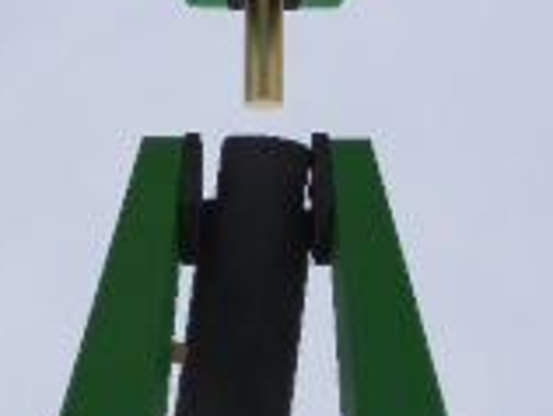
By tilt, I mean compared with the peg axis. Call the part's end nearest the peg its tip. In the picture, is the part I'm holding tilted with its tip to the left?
No
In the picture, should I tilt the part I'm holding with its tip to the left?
Yes
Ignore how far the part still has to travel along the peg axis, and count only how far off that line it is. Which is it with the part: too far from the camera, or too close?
Too close to the camera, 4.2 mm.
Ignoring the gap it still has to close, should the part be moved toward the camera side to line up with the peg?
No
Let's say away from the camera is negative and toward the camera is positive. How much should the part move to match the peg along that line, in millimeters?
-4.2 mm
